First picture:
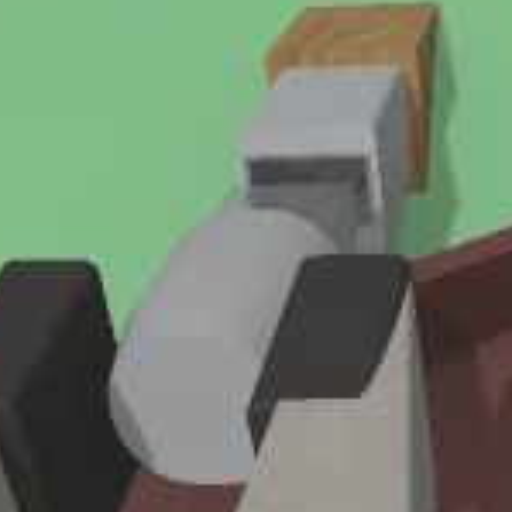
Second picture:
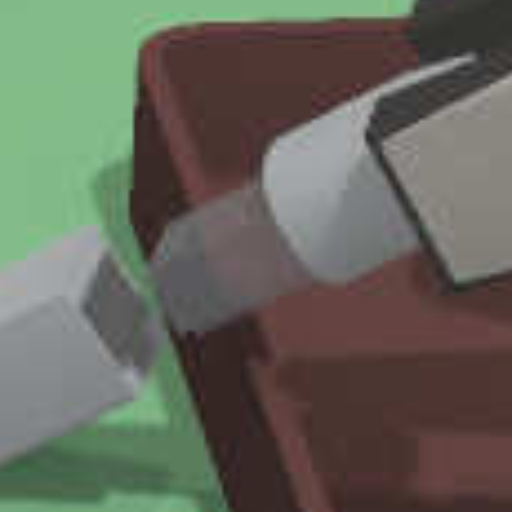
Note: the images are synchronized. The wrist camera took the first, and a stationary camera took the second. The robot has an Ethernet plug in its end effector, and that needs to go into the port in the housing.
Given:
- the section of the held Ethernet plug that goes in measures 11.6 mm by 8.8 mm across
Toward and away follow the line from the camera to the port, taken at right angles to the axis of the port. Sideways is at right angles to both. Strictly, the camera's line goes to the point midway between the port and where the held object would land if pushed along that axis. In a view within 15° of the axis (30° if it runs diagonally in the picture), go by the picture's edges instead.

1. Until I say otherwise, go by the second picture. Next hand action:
It's lined up and straight, so slide it straight in.
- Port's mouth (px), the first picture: (310, 191)
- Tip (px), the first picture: (296, 215)
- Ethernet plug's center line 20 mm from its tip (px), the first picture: (247, 310)
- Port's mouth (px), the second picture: (114, 310)
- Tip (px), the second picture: (170, 280)
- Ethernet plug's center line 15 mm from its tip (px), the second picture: (303, 214)
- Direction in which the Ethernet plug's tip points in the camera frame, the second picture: [-0.80, 0.39, 0.46]
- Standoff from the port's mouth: 6.6 mm
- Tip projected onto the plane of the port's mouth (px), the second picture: (113, 309)
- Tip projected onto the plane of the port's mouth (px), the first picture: (309, 190)
